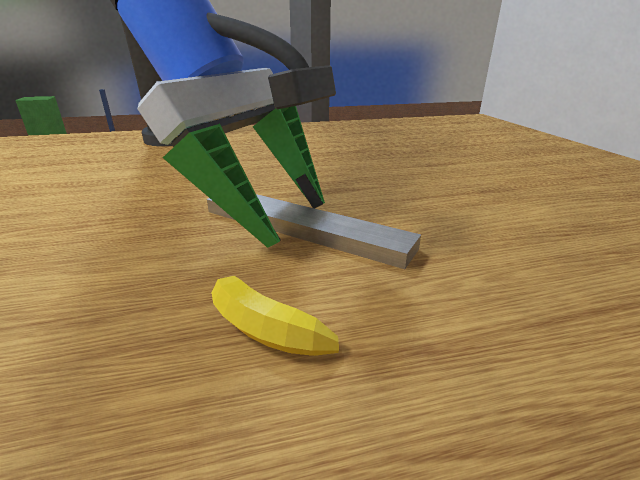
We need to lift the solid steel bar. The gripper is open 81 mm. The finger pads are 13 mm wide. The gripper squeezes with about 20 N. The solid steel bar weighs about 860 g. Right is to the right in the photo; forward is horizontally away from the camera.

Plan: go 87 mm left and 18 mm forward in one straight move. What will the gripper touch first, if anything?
The solid steel bar
